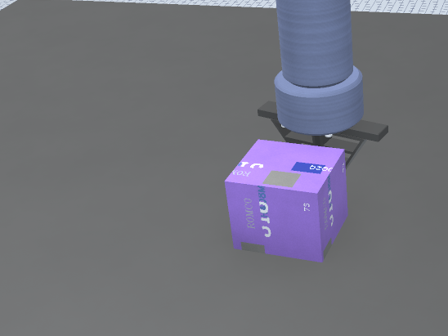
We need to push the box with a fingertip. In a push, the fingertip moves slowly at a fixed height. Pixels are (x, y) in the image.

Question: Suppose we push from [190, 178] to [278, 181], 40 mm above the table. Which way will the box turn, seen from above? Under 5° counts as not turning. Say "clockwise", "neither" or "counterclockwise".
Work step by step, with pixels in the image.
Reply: In the image, it goes mostly right.
The center of mass is at [289, 198]. Projected to the push's height, it's at [287, 181].
The push's line passes through the center of mass.
Pushing right, through the center of mass, slides it with almost no turn.
Answer: neither
